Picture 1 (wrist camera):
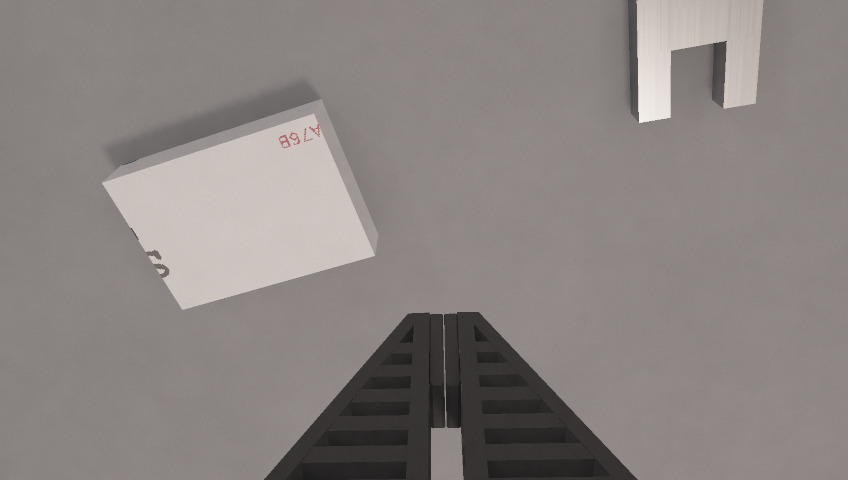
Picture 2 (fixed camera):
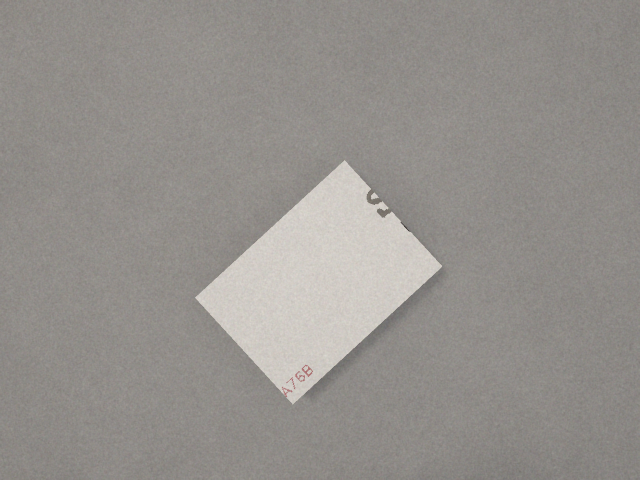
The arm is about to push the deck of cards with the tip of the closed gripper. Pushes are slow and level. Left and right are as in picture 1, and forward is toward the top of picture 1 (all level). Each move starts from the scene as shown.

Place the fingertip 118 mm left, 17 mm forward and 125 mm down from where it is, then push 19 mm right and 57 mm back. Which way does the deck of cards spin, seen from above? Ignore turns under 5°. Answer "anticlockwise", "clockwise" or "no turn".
anticlockwise

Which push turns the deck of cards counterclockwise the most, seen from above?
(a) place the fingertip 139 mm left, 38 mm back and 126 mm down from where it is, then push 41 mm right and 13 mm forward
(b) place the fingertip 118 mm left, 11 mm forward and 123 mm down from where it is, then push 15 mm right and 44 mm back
(b)

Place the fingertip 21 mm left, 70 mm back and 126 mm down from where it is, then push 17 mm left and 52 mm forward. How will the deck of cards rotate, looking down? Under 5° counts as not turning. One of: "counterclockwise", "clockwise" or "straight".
counterclockwise
